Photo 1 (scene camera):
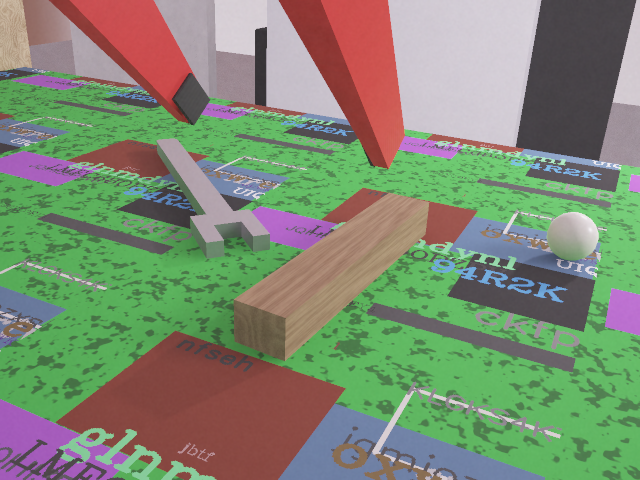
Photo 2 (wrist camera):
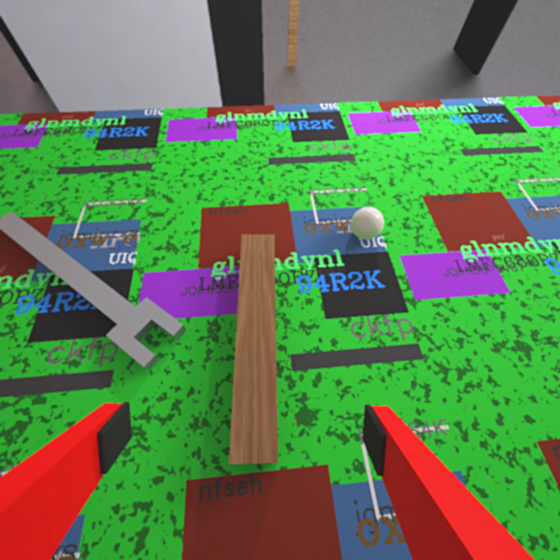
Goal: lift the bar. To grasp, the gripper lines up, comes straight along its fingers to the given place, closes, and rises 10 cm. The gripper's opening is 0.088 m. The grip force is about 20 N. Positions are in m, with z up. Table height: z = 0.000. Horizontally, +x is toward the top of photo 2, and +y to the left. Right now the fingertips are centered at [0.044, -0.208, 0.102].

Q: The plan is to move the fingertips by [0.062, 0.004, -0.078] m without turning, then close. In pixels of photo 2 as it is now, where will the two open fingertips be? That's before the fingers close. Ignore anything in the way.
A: [192, 336] and [316, 338]

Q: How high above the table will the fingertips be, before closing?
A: 0.024 m

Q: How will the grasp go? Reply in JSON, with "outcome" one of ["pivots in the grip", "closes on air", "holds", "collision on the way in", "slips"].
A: {"outcome": "holds"}

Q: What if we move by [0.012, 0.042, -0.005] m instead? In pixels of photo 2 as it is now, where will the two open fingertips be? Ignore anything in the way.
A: [40, 387] and [255, 390]

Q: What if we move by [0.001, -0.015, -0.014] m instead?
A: [180, 420] and [388, 422]

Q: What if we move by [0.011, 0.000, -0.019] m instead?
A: [154, 398] and [349, 400]

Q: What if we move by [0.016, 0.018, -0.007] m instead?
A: [104, 380] and [311, 382]

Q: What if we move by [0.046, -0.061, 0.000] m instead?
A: [291, 311] and [480, 313]

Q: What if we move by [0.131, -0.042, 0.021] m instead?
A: [254, 150] and [415, 153]

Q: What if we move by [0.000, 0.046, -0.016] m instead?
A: [37, 423] and [246, 424]

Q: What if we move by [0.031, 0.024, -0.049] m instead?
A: [138, 370] and [292, 371]
